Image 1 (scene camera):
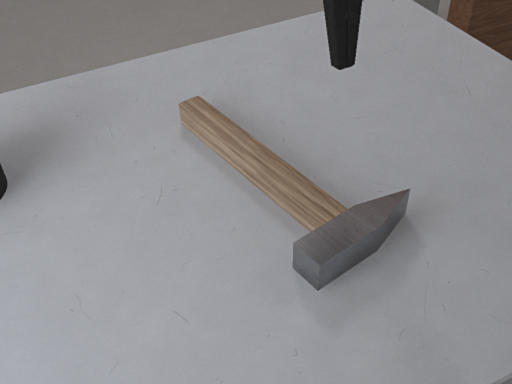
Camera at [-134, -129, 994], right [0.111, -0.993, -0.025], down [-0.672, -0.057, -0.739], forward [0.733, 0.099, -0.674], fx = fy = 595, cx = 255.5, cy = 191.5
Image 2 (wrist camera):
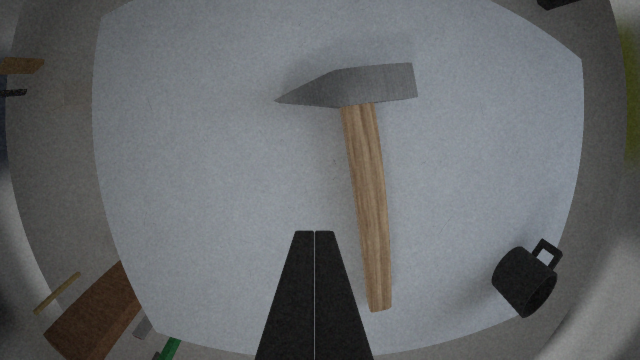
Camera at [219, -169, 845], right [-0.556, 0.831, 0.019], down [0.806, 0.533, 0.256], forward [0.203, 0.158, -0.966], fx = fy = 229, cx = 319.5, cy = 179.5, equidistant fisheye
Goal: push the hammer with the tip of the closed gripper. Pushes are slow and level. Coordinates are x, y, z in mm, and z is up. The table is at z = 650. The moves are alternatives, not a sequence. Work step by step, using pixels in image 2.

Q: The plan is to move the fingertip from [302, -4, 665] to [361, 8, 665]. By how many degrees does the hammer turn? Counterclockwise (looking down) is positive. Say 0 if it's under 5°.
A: Center of mass: [360, 104]
Path: [402, 281] to [375, 317]
Looking along the push, its line passes 118 mm left of the center of mass.
The fingertip meets that side 57° from head-on, so it slides along it, and the force ends up near the center of mass.
Answer: 0

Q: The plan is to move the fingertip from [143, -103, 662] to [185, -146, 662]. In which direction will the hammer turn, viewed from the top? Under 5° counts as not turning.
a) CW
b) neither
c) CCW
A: Center of mass: [360, 104]
Path: [429, 95] to [364, 102]
Looking along the push, its line passes 1 mm right of the center of mass.
That leaves almost no lever to turn it.
Answer: b

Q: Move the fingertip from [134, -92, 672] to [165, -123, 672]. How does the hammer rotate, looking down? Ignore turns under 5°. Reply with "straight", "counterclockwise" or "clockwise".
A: Center of mass: [360, 104]
Path: [449, 95] to [403, 98]
The line of the push goes through the center of mass.
That leaves almost no lever to turn it.
Answer: straight
